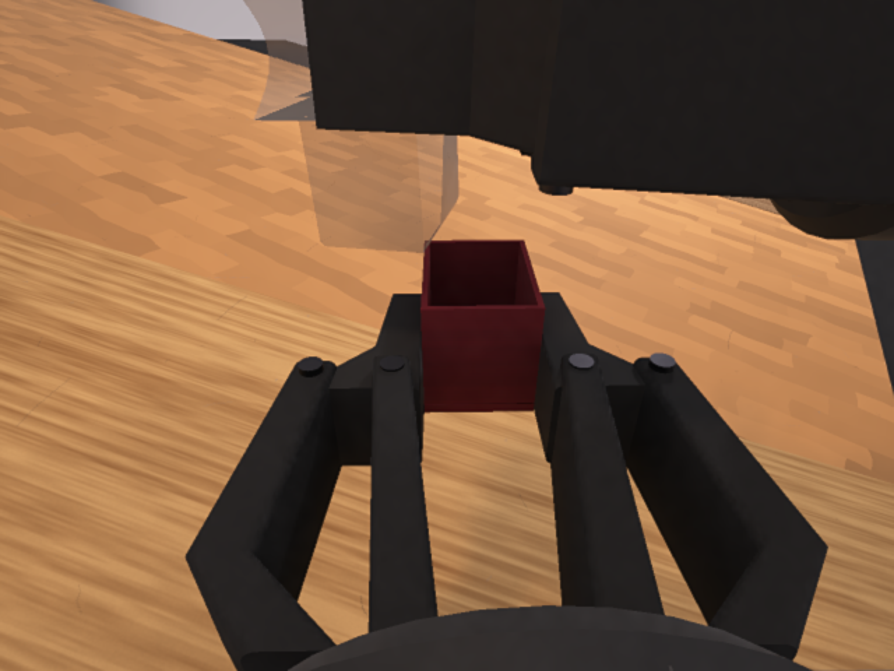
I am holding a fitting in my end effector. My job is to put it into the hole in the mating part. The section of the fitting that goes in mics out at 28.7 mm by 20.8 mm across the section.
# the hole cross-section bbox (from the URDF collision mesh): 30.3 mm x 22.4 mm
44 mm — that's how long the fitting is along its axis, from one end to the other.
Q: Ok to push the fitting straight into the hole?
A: Not yet. Roll the fitting 15° counterclockwise, as seen from its rear end. Move the fitting 18 mm right and 1 mm to the far side. Then push it straight in.
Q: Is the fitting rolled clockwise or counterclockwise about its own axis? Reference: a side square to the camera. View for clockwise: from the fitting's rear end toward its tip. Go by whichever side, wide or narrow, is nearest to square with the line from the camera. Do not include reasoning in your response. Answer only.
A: Clockwise
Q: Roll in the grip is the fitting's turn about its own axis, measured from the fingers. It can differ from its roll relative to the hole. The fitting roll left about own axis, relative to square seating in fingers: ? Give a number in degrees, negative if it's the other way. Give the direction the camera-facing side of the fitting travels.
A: 15
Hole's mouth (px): (478, 270)
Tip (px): (395, 223)
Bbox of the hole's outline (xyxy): [427, 241, 538, 306]
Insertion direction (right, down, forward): [0.00, 0.82, 0.57]
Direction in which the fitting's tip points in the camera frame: [0.04, 0.84, 0.55]
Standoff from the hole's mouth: 12 mm
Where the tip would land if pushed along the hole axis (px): (398, 272)
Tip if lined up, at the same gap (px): (479, 220)
